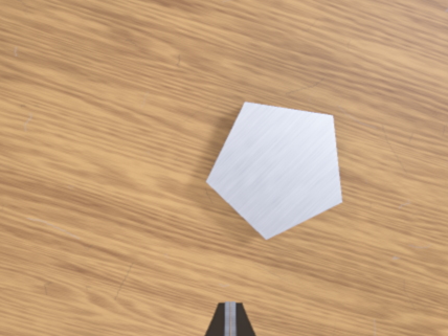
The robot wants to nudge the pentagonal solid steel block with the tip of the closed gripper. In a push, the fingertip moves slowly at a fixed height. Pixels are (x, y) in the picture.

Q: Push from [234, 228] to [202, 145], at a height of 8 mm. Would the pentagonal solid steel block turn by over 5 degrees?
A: Yes.
